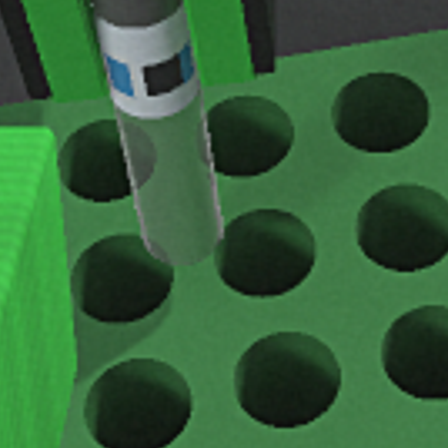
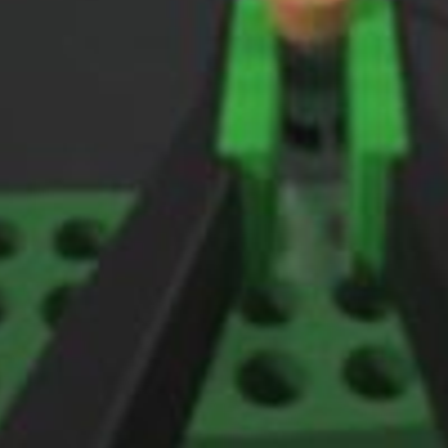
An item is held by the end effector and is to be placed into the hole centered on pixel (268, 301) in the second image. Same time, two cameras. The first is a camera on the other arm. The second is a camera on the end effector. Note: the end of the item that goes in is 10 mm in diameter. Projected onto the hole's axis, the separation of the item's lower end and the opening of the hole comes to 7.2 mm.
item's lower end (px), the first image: x=183, y=235
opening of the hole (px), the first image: x=264, y=252
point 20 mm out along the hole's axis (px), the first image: x=249, y=168
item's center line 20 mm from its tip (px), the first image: x=165, y=139
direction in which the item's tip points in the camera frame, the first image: [0.03, 0.60, 0.80]
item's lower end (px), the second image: x=319, y=273
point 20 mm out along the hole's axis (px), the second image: x=264, y=223
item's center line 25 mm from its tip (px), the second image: x=316, y=173
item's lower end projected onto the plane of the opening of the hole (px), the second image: x=319, y=299
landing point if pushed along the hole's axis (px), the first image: x=190, y=264
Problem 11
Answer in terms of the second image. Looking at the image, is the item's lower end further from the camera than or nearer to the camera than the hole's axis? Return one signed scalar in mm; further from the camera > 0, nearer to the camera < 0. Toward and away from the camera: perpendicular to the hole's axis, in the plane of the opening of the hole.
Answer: 0.2
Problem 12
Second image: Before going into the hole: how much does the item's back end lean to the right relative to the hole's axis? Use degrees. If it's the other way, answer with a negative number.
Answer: -1.5
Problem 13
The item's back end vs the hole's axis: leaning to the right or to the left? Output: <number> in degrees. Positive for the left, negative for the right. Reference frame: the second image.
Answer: 1.5
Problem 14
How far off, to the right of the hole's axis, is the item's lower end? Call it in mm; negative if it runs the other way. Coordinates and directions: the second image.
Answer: 9.5
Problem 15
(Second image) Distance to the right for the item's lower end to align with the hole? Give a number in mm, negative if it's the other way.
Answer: -9.5
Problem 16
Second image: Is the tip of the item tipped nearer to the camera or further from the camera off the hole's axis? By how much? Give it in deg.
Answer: further, 3.2 degrees
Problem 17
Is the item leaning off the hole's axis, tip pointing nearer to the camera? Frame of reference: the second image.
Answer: no
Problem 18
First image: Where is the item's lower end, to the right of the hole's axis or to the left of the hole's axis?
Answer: left
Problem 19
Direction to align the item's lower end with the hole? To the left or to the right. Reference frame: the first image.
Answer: right
